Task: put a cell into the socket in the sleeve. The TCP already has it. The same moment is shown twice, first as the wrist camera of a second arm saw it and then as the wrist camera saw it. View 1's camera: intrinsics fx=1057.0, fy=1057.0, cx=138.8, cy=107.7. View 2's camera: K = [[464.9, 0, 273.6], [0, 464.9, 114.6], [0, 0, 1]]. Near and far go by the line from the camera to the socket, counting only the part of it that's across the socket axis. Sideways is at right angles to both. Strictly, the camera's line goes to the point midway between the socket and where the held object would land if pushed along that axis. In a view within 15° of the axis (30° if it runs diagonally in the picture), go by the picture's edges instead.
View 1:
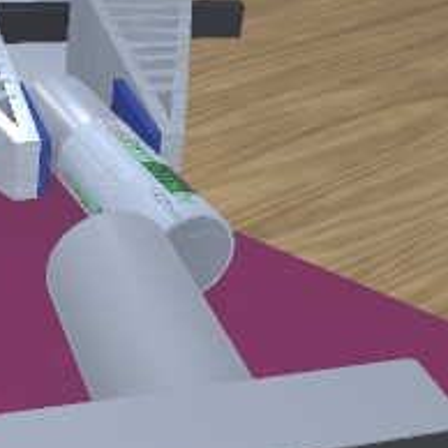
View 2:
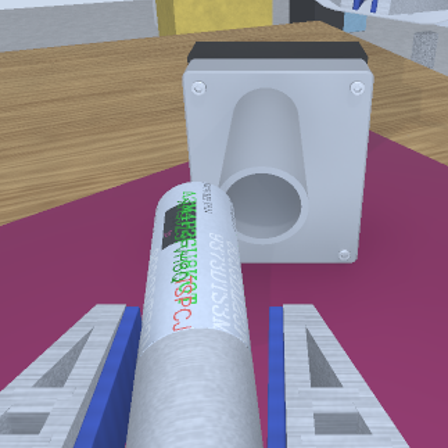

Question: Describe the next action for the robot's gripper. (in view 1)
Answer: Tilt the cell's rear end 8° to the right and 4° away from the viewer, pivoting on its tip. Move the cell 13.3 mm to the left and 8.7 mm toward the viewer. Then push it straight in.
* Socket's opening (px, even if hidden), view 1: [109, 266]
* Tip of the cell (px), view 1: [191, 258]
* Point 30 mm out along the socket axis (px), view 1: [67, 182]
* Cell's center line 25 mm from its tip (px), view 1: [130, 192]
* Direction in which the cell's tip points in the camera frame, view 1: [0.44, 0.40, -0.80]
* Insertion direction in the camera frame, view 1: [0.30, 0.43, -0.85]
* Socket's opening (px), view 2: [262, 207]
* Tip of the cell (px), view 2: [195, 213]
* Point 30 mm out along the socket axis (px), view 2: [258, 305]
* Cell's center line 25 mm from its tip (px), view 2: [195, 293]
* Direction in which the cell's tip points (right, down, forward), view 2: [-0.15, -0.41, 0.90]
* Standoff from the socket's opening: 1.4 mm
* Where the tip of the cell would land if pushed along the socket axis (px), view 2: [196, 210]
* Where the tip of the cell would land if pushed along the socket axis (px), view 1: [194, 262]
